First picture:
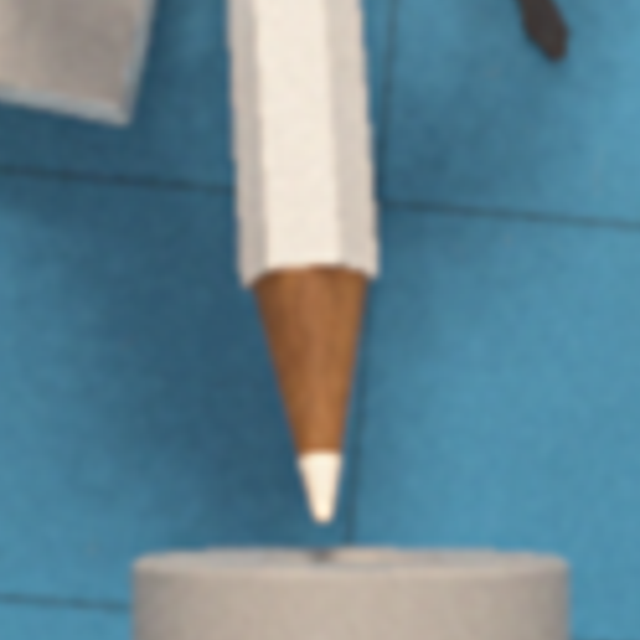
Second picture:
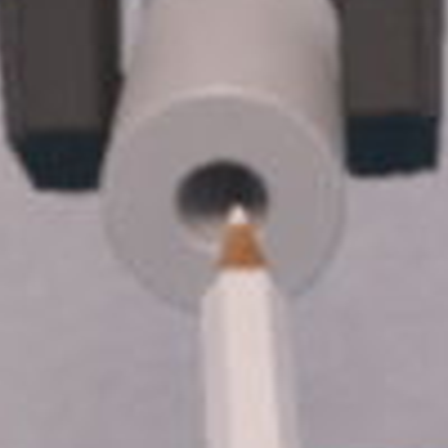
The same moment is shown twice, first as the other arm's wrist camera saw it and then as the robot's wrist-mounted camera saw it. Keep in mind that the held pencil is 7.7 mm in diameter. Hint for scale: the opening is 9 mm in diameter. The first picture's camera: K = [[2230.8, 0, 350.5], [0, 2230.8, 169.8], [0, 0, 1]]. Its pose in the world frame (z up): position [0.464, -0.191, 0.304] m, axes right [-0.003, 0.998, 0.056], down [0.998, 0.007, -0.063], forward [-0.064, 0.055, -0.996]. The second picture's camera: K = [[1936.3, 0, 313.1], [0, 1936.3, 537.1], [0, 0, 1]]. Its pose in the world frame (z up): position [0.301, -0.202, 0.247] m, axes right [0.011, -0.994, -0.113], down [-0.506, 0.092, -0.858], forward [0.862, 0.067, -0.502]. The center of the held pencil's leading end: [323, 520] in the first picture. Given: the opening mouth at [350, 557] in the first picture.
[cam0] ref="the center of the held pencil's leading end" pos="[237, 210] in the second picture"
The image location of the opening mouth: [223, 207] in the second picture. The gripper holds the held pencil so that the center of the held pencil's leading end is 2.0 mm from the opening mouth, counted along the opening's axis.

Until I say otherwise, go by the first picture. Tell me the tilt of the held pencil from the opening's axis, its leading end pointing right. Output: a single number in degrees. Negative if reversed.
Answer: 3

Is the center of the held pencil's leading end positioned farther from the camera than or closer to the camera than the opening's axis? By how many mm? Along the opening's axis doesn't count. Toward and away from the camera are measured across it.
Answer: 0.5 mm closer

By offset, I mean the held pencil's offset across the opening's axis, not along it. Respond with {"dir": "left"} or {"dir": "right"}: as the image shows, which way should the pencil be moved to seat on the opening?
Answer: {"dir": "right"}

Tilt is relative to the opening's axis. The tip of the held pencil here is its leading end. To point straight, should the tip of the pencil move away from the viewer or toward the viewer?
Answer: away

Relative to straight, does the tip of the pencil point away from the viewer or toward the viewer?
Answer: toward

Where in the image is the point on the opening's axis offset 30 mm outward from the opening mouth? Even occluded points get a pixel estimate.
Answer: [350, 13]

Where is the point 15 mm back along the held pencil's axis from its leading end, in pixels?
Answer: [308, 255]

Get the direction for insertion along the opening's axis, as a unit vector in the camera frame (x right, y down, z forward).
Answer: [0.00, 0.99, -0.12]

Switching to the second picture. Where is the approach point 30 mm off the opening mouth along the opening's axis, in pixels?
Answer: [207, 356]

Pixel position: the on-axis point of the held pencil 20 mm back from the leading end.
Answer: [246, 346]

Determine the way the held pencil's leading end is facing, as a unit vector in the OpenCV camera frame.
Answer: [-0.07, -0.72, 0.70]

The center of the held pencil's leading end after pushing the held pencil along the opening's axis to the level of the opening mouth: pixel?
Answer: [238, 201]

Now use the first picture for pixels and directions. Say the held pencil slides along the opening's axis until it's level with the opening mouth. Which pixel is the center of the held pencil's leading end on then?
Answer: [323, 558]
